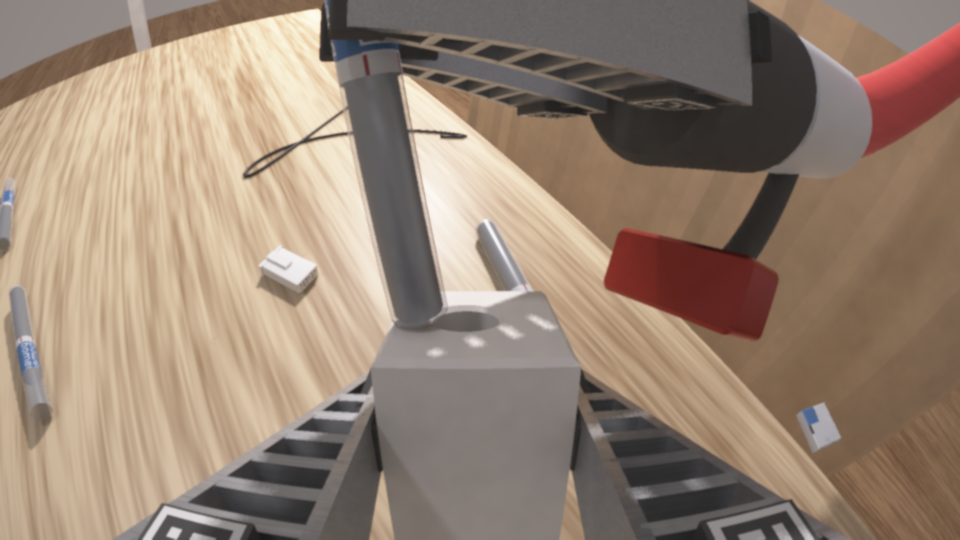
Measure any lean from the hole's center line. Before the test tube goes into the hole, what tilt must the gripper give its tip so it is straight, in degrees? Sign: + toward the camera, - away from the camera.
+4°

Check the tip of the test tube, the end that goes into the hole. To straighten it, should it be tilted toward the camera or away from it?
Toward the camera

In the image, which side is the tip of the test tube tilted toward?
Right

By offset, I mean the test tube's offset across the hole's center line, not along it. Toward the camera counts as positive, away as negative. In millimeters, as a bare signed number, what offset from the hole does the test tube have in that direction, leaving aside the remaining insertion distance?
3

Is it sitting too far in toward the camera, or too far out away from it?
Too far in toward the camera

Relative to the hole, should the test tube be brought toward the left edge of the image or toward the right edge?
It should be brought toward the right edge.

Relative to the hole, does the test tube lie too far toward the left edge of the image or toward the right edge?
It lies too far toward the left edge.

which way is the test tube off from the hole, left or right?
left
